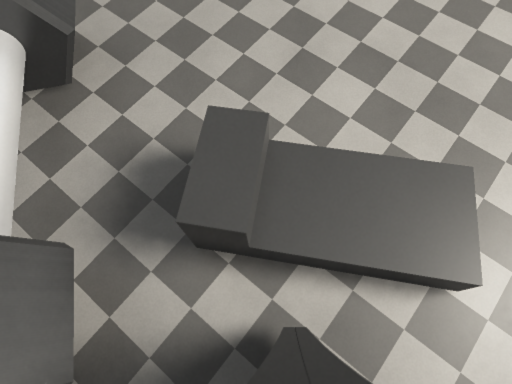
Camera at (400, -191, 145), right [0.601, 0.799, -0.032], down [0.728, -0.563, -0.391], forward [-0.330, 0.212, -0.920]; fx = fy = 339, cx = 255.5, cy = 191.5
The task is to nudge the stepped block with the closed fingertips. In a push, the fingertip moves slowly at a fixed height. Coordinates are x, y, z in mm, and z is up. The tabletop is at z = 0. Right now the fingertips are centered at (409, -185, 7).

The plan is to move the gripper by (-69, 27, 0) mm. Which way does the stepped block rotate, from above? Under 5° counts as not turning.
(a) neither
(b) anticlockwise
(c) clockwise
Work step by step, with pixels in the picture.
The push goes from (294, 347) to (245, 174).
In the picture, it goes mostly up.
The center of mass is at (312, 202). Projected to the push's height, it's at (310, 207).
The push's line passes left of the center of mass.
Pushing up, left of the center of mass, turns it clockwise.
Answer: c
